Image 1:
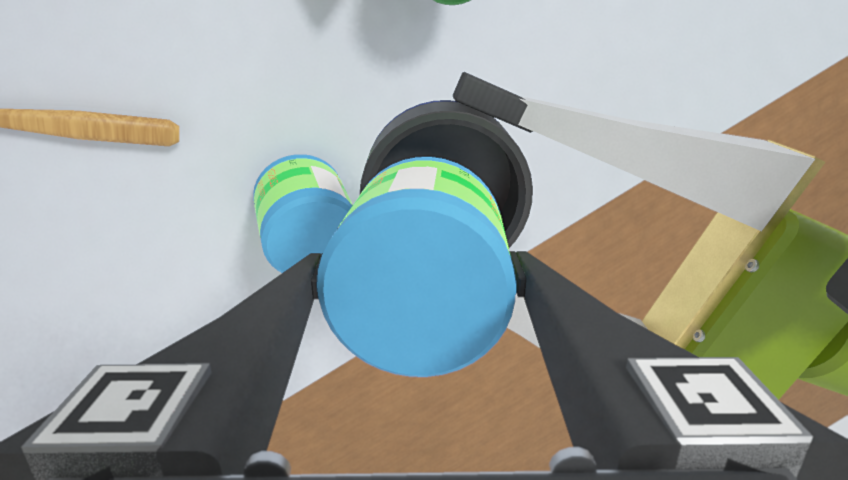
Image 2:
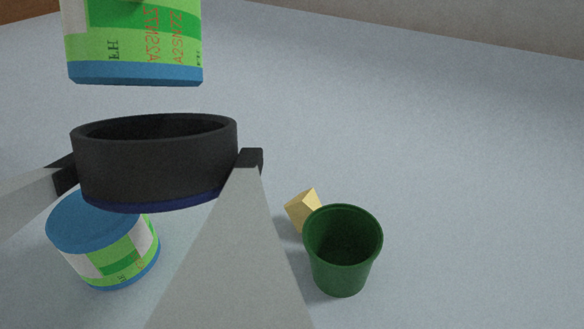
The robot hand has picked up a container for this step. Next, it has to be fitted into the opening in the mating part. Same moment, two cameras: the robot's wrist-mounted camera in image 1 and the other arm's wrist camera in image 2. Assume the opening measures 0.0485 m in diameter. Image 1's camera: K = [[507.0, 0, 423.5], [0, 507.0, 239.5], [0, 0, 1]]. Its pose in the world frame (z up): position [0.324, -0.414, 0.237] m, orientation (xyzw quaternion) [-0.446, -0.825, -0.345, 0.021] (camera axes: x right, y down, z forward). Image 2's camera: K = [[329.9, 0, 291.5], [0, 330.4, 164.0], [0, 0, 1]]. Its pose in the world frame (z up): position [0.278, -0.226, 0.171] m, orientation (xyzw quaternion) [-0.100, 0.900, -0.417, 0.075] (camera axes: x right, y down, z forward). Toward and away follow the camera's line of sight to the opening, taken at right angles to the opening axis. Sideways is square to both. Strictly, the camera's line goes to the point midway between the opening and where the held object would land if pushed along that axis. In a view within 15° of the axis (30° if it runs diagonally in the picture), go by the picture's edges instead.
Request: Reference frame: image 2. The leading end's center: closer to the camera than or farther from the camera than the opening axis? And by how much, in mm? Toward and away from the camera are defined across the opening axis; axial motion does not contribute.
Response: farther, 6.7 mm
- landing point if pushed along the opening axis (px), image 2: (146, 122)
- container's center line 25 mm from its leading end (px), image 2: (135, 14)
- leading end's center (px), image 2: (141, 85)
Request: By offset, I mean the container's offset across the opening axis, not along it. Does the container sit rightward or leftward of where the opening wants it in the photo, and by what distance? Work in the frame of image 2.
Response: Leftward, 4.6 mm
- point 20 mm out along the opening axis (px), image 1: (450, 221)
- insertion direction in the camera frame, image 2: [0.00, 0.95, 0.30]
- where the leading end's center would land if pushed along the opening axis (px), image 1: (426, 212)
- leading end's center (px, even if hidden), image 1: (426, 228)
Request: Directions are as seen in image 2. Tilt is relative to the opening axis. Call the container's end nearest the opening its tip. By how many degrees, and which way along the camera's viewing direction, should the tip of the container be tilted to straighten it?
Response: 4° away from the camera
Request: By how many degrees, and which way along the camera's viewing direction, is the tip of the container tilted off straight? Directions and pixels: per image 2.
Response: 4° toward the camera
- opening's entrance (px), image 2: (159, 124)
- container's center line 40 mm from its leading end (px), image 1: (416, 285)
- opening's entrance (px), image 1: (446, 199)
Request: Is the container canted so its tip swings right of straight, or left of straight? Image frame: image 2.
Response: Left
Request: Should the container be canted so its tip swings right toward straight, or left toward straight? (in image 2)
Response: Right
